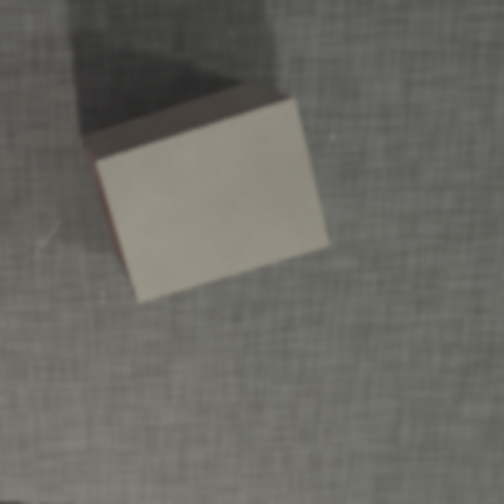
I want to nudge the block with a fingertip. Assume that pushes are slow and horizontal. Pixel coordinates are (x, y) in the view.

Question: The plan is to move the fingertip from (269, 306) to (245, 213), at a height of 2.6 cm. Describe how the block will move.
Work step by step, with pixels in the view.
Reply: In the view, it goes mostly up.
The center of mass is at (195, 187).
The push's line passes right of the center of mass.
Pushing up, right of the center of mass, turns it counterclockwise.
Answer: It slides, and turns counterclockwise by about 20° (seen from above).
